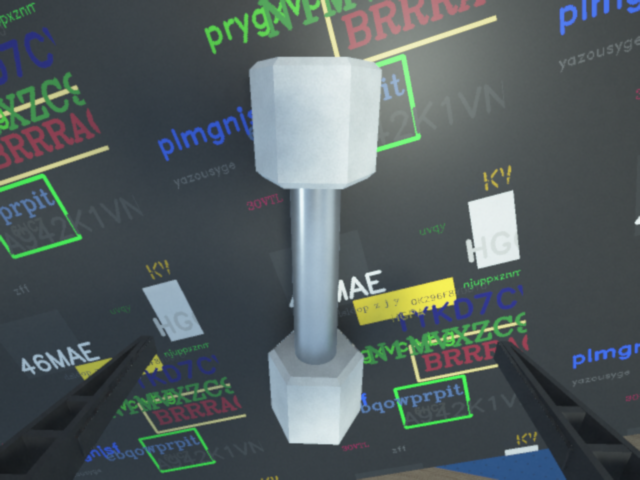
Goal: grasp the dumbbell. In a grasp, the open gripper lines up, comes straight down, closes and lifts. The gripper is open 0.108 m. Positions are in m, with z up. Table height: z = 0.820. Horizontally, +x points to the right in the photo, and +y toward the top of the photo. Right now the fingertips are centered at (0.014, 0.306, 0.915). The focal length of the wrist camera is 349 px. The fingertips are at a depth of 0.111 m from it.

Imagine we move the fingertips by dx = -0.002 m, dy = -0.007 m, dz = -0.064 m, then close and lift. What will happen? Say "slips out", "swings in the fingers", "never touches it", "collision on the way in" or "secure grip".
slips out

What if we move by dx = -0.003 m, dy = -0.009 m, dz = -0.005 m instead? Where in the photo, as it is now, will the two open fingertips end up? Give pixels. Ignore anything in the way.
(158, 354) and (474, 359)

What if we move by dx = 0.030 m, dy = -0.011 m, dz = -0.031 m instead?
(267, 317) and (533, 321)

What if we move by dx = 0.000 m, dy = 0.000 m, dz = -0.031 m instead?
(191, 294) and (461, 297)

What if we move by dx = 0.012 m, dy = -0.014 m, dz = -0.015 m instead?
(212, 348) and (503, 353)
